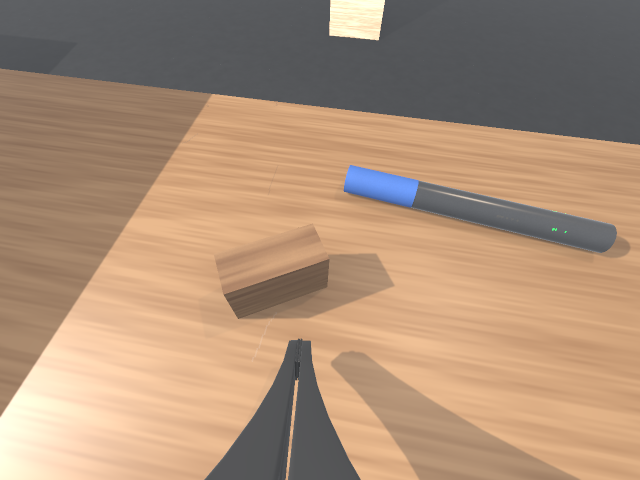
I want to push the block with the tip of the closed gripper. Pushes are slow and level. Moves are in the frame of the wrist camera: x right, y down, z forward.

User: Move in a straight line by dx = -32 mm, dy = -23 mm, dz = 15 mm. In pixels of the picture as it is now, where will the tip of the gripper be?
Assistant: [230, 284]

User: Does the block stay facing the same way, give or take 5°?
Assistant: No
